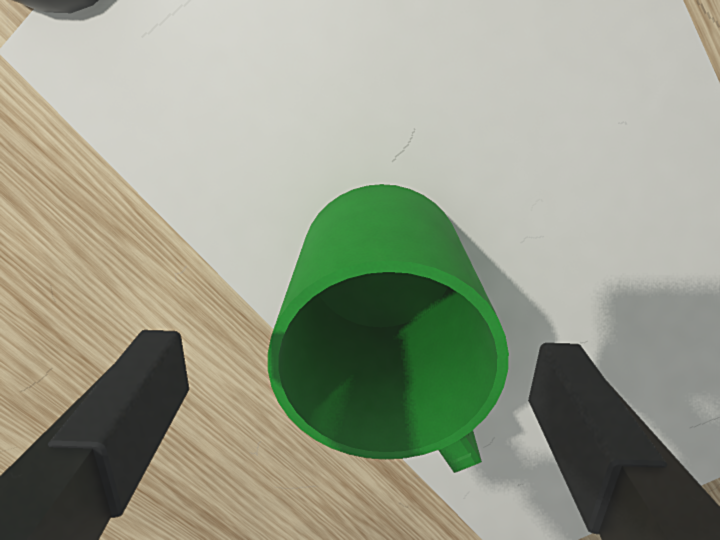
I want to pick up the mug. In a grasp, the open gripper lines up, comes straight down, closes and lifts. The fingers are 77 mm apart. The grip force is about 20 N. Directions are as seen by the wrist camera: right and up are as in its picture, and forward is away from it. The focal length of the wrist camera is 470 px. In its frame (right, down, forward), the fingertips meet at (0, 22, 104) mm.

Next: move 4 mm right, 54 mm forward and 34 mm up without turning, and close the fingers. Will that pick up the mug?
No.

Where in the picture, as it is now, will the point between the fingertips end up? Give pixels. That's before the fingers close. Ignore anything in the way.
(371, 232)

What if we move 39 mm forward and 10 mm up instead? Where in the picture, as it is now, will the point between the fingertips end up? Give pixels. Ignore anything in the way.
(359, 308)

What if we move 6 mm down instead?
(359, 393)
